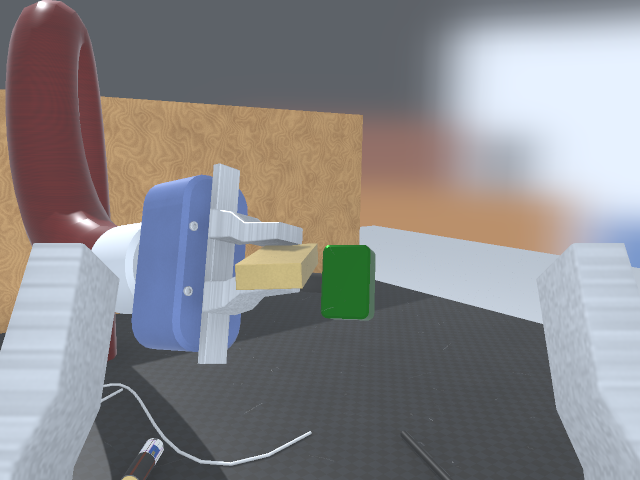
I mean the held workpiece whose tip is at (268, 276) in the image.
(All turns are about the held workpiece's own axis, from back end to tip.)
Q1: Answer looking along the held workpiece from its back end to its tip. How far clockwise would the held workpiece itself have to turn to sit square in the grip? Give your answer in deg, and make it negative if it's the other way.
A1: -4
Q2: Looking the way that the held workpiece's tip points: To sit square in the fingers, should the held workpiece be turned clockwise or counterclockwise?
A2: counterclockwise
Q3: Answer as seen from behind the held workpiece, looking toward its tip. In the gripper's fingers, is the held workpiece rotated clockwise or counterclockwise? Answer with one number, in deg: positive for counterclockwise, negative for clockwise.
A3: -4
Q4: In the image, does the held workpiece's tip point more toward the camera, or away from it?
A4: toward
